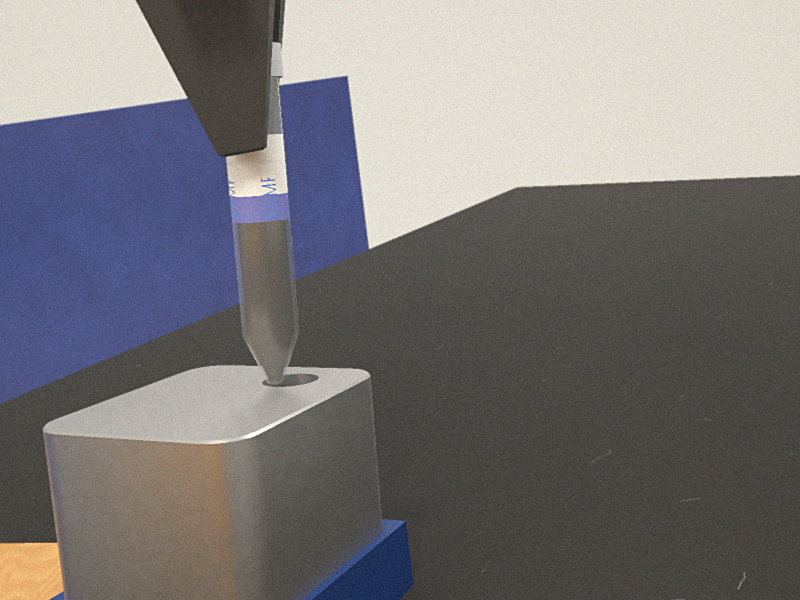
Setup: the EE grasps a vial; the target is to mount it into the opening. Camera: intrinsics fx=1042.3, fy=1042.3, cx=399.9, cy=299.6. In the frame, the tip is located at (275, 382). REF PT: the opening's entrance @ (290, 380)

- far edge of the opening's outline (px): (289, 374)
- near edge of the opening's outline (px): (291, 386)
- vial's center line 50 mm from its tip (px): (260, 209)
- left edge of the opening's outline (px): (261, 383)
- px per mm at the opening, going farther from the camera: 0.7
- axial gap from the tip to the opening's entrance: 1.4 mm
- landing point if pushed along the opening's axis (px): (275, 387)
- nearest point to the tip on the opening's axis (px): (290, 375)

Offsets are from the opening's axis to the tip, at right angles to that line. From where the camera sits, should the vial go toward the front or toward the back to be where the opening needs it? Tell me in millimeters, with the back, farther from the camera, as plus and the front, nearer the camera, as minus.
+7.8 mm

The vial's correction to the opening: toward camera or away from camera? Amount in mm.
Away from camera, 7.8 mm.
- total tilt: 0 degrees
